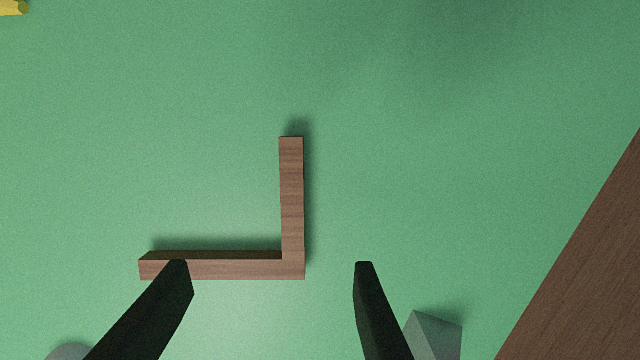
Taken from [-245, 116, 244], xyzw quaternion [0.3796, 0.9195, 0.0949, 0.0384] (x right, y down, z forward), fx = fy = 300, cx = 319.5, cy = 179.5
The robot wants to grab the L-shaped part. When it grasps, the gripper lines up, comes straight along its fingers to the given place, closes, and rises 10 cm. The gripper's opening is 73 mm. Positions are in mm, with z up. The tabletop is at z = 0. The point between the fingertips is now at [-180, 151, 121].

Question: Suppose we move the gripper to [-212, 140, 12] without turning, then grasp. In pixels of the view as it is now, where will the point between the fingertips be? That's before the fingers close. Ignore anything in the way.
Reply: [311, 169]

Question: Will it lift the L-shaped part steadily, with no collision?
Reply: Yes

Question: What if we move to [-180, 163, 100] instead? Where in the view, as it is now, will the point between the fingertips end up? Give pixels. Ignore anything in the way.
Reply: [294, 272]

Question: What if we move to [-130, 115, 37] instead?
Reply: [207, 230]

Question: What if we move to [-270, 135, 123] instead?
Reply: [400, 107]
